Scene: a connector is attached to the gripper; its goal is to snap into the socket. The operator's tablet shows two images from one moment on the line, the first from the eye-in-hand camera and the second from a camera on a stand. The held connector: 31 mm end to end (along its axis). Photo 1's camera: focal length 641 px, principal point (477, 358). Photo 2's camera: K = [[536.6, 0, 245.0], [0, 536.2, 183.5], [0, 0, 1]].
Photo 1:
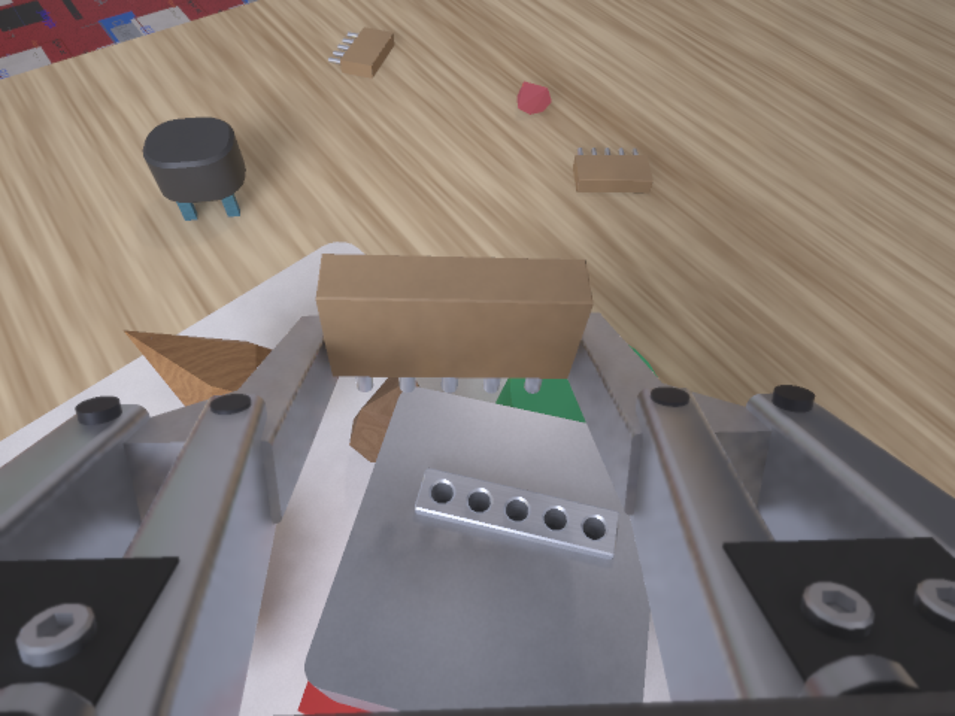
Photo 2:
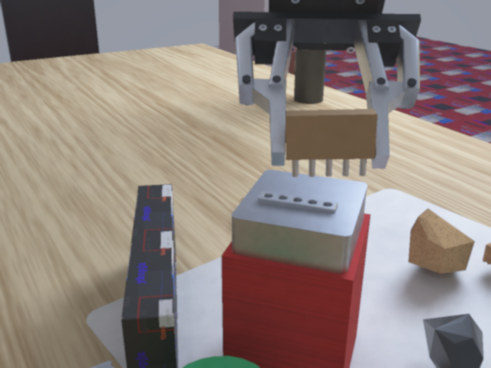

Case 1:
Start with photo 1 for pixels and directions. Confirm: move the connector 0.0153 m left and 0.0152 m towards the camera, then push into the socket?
Not yet. That move goes the wrong way. Swing the connector's upper end 3 deg left, pivoting on its lower end. Twist it 15 deg clockwise, as seen from its upper end. Shift the connector 0.0153 m right and 0.0152 m towards the camera. Then guide it straight in.

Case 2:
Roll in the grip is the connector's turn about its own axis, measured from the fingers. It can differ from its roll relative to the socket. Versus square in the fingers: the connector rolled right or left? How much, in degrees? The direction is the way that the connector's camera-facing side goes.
0 deg
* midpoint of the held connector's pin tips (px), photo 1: (449, 386)
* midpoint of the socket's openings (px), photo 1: (517, 509)
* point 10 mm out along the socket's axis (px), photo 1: (521, 490)
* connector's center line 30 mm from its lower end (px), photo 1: (456, 283)
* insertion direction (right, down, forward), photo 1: [-0.02, 0.56, 0.83]
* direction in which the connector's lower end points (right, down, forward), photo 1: [-0.07, 0.56, 0.83]
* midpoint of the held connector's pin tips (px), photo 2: (328, 175)
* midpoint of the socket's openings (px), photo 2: (297, 199)
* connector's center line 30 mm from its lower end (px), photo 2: (330, 115)
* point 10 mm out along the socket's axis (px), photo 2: (298, 182)
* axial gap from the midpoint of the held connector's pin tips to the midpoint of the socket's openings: 0.0217 m
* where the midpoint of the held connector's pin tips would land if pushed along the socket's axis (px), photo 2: (325, 215)
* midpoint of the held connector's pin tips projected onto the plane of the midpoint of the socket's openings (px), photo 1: (450, 438)
